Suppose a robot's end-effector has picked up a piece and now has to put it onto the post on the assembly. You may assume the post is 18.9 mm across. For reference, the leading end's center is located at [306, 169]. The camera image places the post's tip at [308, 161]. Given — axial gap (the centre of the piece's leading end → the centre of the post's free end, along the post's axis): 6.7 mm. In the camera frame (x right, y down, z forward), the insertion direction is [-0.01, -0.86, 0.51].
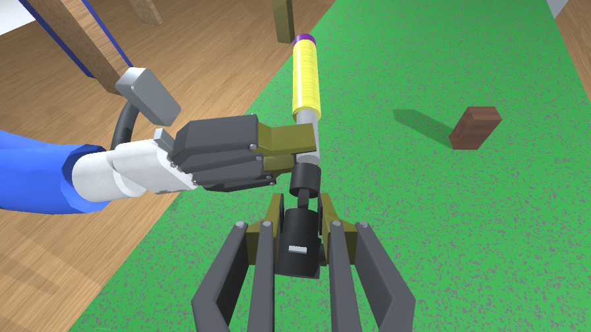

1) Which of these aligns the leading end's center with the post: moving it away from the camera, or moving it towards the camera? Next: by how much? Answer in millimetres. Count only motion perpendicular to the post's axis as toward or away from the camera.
towards, 2.1 mm
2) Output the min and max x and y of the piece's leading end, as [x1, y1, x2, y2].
[292, 162, 321, 176]
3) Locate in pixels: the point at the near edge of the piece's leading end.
[306, 162]
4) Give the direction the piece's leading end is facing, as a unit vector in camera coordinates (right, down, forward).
[0.11, -0.87, 0.48]
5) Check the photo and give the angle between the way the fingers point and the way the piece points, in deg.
42°
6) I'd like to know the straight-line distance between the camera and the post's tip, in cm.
18.6 cm
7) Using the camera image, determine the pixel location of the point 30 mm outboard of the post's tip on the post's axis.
[309, 195]
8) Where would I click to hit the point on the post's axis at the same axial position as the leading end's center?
[308, 168]
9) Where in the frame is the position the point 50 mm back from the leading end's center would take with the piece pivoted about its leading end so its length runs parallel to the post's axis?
[308, 233]
